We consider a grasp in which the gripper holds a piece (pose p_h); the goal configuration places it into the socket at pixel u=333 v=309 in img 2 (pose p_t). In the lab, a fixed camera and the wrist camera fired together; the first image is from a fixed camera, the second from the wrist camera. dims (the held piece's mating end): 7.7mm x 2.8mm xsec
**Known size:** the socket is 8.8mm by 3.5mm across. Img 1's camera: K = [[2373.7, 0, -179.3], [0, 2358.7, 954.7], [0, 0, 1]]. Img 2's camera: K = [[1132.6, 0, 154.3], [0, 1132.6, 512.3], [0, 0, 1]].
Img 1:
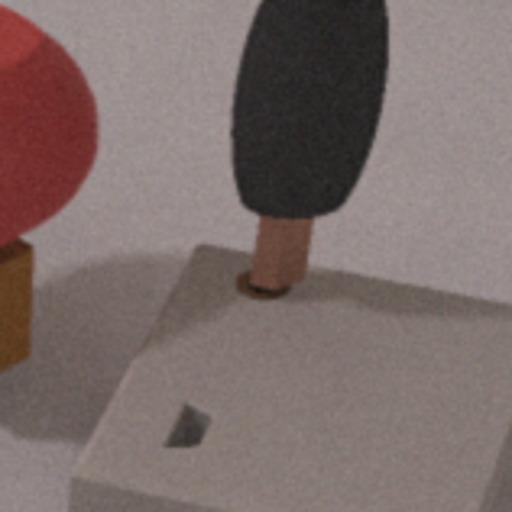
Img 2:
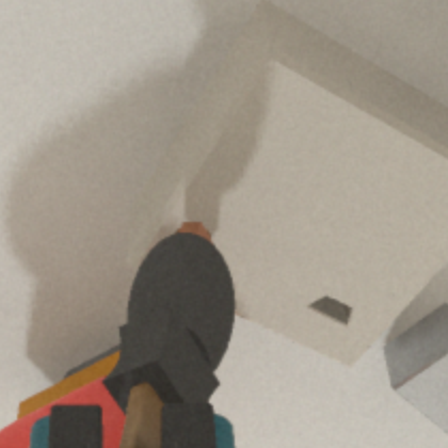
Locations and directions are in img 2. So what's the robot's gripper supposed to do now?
Swing the piece's tail end 8 degrees to the right and 5 degrees away from the viewer, pivoting on its leading end. Twist it 30 degrees anticlockwise, as seen from its tail end. Move the piece 21.4 mm to the right and 19.7 mm away from the viewer. Then guide it straight in.
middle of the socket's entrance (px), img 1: (191, 426)
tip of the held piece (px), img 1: (280, 281)
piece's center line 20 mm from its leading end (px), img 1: (306, 116)
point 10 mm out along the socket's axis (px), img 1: (198, 352)
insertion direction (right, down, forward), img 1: [0.03, 0.64, 0.76]
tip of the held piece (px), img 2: (201, 236)
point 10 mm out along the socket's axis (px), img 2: (339, 345)
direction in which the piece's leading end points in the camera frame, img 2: [0.16, -0.68, 0.72]
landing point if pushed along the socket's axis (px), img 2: (201, 232)
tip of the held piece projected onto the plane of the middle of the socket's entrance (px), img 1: (279, 290)

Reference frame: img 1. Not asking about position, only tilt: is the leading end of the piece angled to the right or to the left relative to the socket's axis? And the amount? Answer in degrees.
left, 1 degree
